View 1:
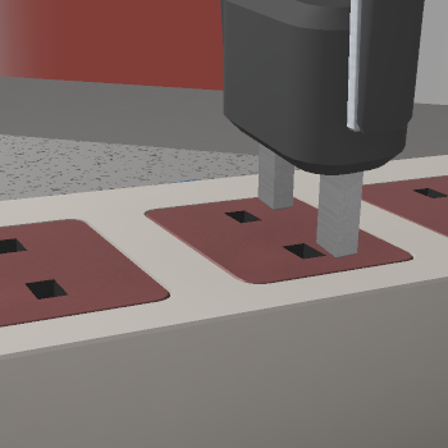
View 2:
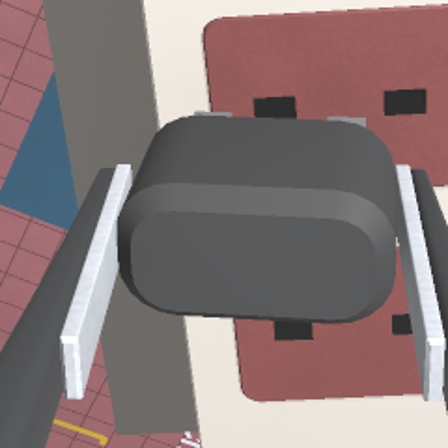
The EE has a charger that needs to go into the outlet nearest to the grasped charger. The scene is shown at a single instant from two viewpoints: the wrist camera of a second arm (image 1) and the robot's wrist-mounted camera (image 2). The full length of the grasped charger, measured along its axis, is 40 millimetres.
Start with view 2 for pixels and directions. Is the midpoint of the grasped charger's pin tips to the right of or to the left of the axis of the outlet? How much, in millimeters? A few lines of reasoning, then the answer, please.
Leading end at (280, 124), outlet at (339, 105)
Gap along the axis ≈ 4.3 mm
Pushed straight in, it lands at (280, 110)
Its miss has a component of 59.6 px to the left
Scale that way ≈ 5.91 px/mm
Offset = 59.6 / 5.91 = 10.1 mm
Final answer: 10.1 mm left
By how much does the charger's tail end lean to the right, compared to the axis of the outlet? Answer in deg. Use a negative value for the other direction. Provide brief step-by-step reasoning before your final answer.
Leading end at (280, 124)
30 mm back along its center line: (260, 223)
If it were straight, that would be at (278, 239)
The difference has a component of 16.6 px to the left
At about 7.21 px/mm, that's 16.6 / 7.21 = 2.3 mm
Its tail end leans asin(2.3 / 30) = 4° that way, so its leading end points to the right
Final answer: -4
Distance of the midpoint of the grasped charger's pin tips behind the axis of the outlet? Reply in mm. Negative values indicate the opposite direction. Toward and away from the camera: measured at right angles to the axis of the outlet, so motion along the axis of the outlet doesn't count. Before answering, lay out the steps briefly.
View 2: leading end at (280, 124), outlet at (339, 105)
View 1: leading end at (303, 226), outlet at (271, 232)
Let g be the gap along the axis, d the offset away from view 2's camera, and s the offset to the right in view 2
s ≈ -10.1 mm
In view 2 it looks 2.2 mm out along the axis: 0.51 g + 0.86 d + 0.05 s = 2.2
In view 1 it looks 1.5 mm out along the axis: 0.95 g + 0.16 d + 0.27 s = 1.5
Solving: g = 4.4 mm, d = 0.6 mm
Final answer: 0.6
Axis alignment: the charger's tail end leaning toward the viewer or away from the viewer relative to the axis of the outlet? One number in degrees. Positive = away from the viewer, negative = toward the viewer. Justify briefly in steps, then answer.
Leading end at (280, 124)
30 mm back along its center line: (260, 223)
If it were straight, that would be at (278, 239)
The difference has a component of 15.3 px toward the viewer
At about 5.95 px/mm, that's 15.3 / 5.95 = 2.6 mm
Its tail end leans asin(2.6 / 30) = 5° that way, so its leading end points away from the viewer
Final answer: -5
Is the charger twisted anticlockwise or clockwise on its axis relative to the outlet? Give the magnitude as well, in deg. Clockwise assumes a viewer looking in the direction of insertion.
4 degrees clockwise
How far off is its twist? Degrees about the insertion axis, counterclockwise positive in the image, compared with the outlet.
-4
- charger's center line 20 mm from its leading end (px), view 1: (309, 115)
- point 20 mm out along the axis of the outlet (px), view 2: (345, 174)
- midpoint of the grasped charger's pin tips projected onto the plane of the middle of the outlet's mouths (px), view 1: (301, 249)
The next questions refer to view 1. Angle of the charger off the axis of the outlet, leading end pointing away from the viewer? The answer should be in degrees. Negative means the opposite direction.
6
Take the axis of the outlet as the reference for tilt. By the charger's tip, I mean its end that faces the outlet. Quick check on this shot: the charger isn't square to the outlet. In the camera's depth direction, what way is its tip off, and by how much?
Away from the camera, 6°
